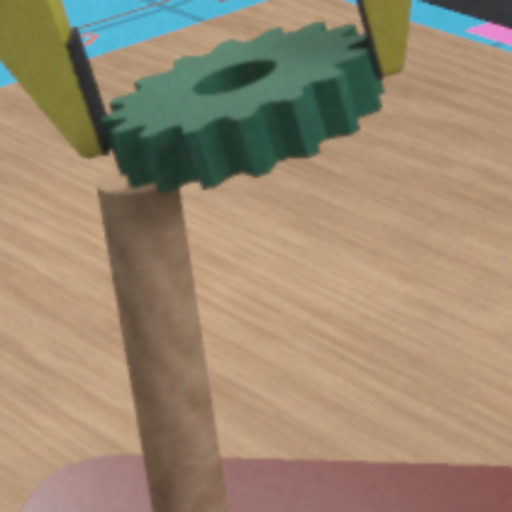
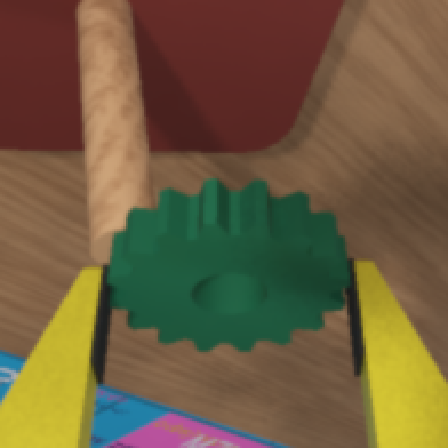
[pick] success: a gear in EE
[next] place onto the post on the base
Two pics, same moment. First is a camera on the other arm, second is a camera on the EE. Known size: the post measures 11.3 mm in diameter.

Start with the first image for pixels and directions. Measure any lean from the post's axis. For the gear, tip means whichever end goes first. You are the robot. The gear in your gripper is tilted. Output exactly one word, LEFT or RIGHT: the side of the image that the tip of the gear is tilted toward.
RIGHT
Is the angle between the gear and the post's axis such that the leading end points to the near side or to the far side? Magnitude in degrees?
Near side, 2°
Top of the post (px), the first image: (136, 177)
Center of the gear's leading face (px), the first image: (251, 132)
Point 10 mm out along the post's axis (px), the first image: (125, 106)
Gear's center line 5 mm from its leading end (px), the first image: (241, 97)
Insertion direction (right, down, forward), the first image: [0.12, 0.83, 0.54]
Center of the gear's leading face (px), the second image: (229, 250)
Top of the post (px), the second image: (125, 247)
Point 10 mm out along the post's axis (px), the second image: (130, 302)
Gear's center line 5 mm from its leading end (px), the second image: (229, 277)
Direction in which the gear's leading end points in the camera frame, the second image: [-0.04, -0.69, 0.72]
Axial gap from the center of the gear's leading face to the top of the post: 4.3 mm
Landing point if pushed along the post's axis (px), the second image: (225, 228)
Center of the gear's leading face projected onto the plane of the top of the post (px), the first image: (255, 163)
